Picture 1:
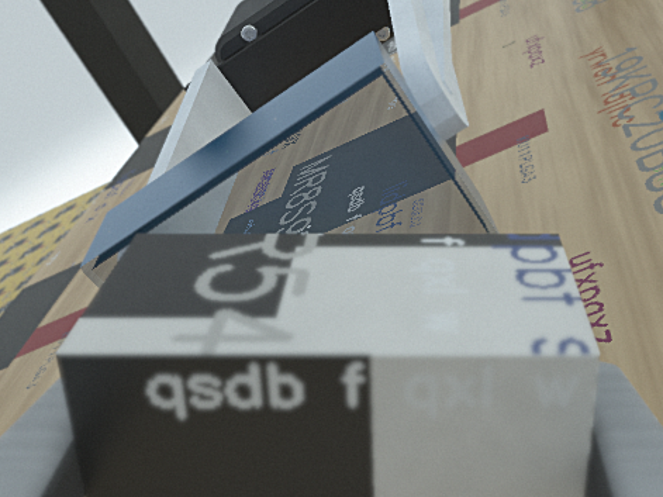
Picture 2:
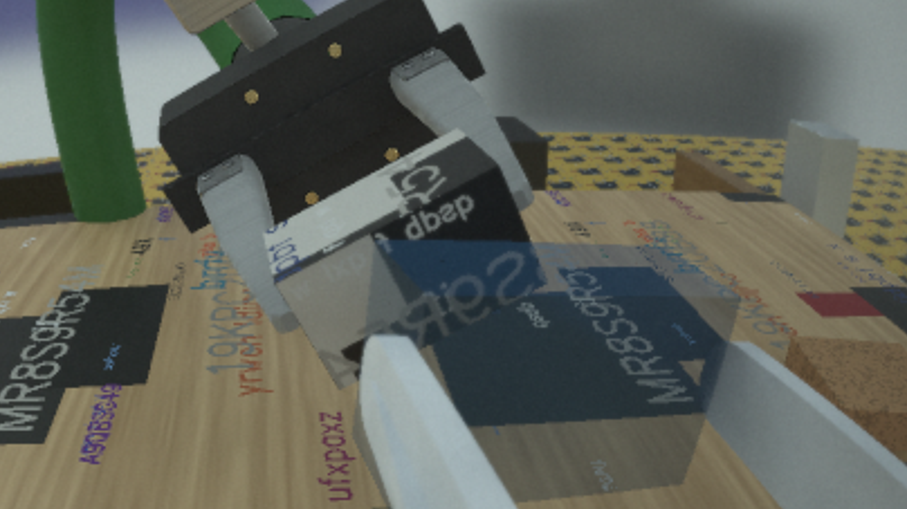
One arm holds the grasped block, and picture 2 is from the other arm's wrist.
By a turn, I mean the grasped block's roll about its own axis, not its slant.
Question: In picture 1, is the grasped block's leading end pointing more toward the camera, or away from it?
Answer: away
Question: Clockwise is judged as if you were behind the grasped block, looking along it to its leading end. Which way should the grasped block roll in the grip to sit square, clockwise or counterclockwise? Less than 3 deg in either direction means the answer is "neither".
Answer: neither
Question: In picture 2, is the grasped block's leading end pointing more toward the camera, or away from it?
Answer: toward
